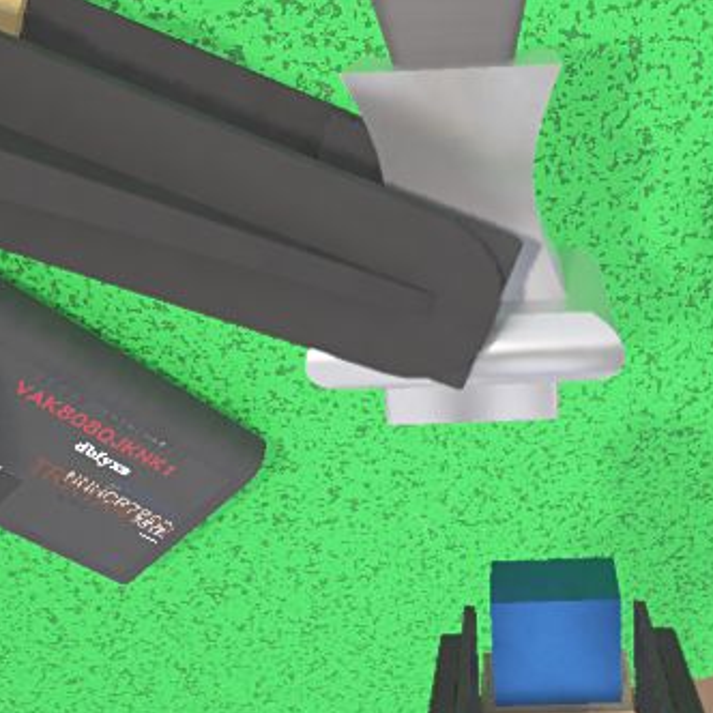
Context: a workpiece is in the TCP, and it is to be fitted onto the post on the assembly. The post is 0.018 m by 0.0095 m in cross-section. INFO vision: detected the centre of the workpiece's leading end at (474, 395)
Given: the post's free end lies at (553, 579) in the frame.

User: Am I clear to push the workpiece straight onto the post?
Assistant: No. Swing the workpiece's back end 3° away from the viewer, pivoting on its leading end. Shift the workpiece 10 mm to the right and 19 mm toward the viewer. Then guide it straight on.

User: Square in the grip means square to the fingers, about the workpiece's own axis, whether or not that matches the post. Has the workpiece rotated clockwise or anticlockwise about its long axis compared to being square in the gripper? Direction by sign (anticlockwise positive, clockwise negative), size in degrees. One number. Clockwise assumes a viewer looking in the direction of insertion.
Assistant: 0
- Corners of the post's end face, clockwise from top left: (490, 560), (613, 556), (621, 599), (489, 603)
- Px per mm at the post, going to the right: 7.1
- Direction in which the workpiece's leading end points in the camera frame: [0.05, 0.93, 0.37]
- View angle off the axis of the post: 53°
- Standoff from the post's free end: 20 mm
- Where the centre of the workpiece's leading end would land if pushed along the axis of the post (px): (481, 508)
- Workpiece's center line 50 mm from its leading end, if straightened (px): (455, 60)
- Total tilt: 3°
